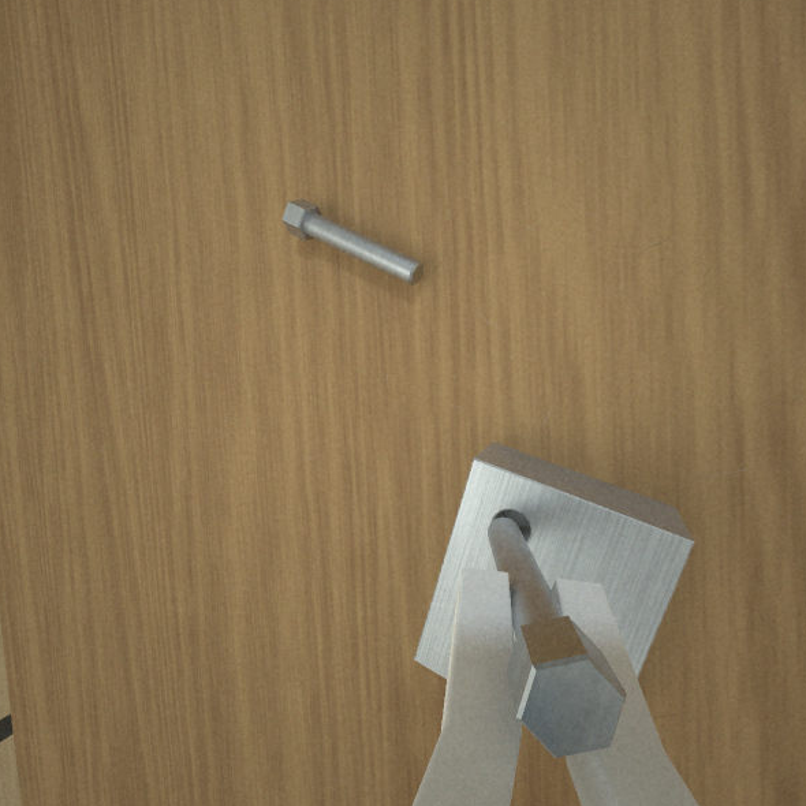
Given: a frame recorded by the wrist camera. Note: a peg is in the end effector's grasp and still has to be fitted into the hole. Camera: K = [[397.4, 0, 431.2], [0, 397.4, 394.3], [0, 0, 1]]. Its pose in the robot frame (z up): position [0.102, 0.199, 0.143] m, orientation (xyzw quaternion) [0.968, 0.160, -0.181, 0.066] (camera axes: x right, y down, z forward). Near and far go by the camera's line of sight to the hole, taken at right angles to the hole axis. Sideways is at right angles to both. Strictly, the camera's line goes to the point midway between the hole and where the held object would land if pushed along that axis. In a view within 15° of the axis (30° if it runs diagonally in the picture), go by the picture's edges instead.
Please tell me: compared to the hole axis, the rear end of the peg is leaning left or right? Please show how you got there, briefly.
Tip at (503, 532)
50 mm back along its center line: (548, 647)
If it were straight, that would be at (442, 647)
The difference has a component of 95.3 px right
At about 6.61 px/mm, that's 95.3 / 6.61 = 14.4 mm
Its rear end leans asin(14.4 / 50) = 17° that way, so its tip points left
=> right
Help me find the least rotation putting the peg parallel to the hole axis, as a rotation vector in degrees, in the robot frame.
[9, -18, 0]
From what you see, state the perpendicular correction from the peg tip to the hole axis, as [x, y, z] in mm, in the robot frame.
[1.5, -0.6, 0.0]
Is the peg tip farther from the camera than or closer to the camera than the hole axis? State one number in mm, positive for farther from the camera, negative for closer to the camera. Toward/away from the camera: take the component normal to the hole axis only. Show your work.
Tip at (503, 532), hole at (510, 529)
Gap along the axis ≈ 5.3 mm
Pushed straight in, it lands at (506, 525)
Its miss has a component of 1.4 px closer to the camera
Scale that way ≈ 3.11 px/mm
Offset = 1.4 / 3.11 = 0.5 mm
=> -0.5
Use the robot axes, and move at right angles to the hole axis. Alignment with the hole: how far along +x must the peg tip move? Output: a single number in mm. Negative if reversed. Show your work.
Move right ≈ 1.5 mm, along [0.99, -0.10, 0.00]
Move farther from the camera ≈ 0.4 mm, along [-0.10, -0.99, 0.00]
x: 1.5 × 0.99 + 0.4 × -0.1 = 1.4 mm
=> 1.4
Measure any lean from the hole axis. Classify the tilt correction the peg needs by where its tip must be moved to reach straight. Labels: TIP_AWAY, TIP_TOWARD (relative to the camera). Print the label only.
TIP_TOWARD
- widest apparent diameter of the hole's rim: 41 px
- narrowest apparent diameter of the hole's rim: 35 px
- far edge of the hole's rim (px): (502, 544)
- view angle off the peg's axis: 22°
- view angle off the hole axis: 25°
